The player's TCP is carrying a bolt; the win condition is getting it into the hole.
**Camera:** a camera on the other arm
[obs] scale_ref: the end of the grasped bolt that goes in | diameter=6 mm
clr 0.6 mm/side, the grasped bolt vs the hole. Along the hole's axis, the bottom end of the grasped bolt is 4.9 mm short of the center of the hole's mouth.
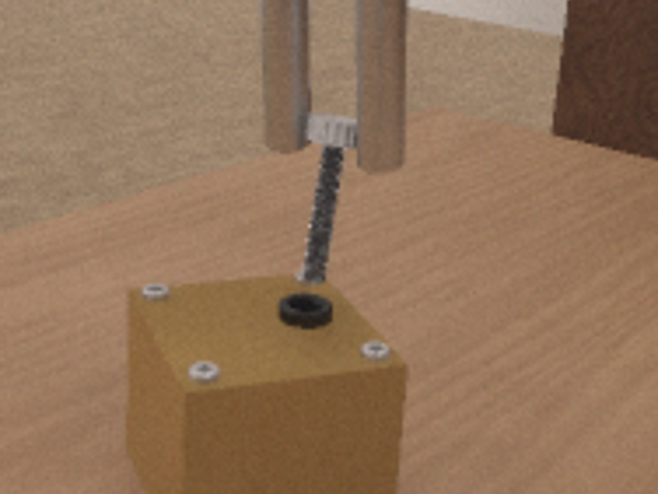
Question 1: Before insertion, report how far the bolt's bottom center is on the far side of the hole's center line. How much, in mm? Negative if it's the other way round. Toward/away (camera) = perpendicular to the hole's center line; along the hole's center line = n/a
2.1
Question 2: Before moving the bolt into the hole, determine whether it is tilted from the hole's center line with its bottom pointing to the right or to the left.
Left
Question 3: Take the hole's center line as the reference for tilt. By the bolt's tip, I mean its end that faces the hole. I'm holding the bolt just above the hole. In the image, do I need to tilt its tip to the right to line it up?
Yes
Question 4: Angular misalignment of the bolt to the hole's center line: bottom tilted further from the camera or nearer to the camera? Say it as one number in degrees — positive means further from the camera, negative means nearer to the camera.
-9
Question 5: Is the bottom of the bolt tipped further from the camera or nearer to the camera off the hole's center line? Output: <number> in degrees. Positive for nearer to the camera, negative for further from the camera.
9
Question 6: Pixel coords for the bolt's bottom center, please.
[312, 281]
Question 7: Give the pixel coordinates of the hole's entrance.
[306, 303]
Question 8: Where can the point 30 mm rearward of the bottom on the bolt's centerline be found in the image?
[332, 156]
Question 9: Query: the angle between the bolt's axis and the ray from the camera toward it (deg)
76°
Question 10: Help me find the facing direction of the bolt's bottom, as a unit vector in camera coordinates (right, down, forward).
[-0.15, 0.98, 0.15]
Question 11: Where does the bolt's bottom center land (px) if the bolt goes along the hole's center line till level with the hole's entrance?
[311, 300]
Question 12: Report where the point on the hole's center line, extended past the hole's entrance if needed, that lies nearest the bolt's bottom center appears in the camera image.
[307, 284]
